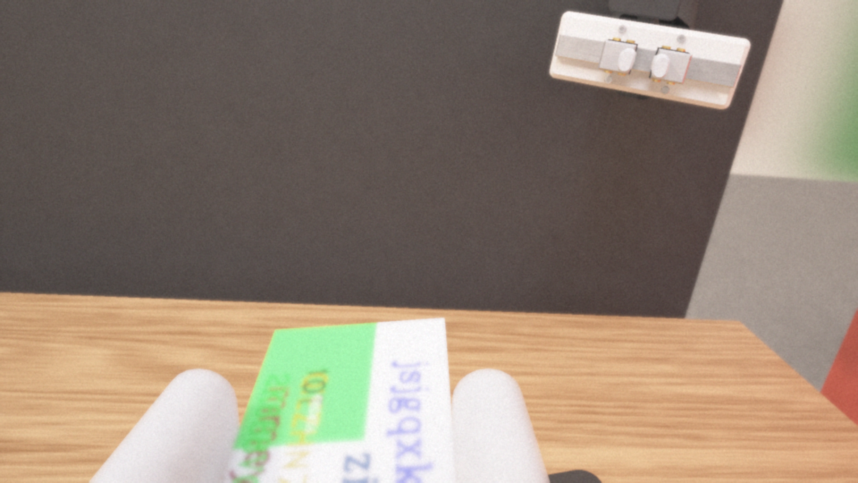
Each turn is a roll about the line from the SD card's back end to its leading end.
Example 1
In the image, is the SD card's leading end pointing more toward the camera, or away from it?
Away

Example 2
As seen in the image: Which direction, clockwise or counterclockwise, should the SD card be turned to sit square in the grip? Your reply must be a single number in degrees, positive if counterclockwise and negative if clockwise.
-5

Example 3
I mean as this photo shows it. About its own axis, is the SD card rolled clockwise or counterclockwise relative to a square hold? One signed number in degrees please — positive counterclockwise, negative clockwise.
5
